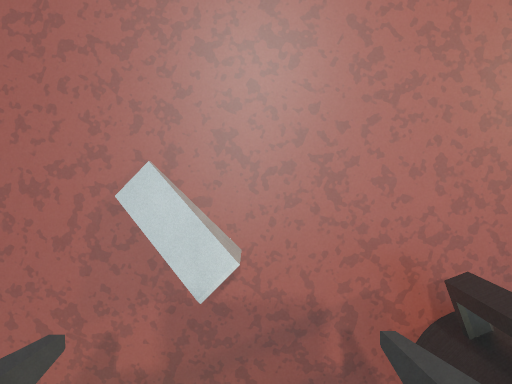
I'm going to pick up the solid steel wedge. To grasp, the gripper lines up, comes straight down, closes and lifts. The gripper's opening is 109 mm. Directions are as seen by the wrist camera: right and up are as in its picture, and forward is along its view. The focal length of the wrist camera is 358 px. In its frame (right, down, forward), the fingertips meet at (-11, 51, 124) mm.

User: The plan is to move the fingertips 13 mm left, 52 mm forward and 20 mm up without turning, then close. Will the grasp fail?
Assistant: No

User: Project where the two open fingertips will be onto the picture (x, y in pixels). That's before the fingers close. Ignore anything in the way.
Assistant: (96, 255) and (318, 253)

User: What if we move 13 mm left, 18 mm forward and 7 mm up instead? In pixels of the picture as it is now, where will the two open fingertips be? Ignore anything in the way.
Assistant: (56, 305) and (331, 302)

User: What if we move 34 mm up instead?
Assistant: (65, 242) and (380, 239)
